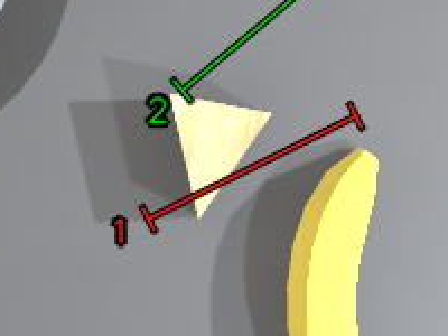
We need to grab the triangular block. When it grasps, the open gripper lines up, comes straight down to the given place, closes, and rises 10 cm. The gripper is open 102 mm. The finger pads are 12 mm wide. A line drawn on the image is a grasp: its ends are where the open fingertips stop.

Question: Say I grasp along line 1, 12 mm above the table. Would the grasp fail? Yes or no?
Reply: No
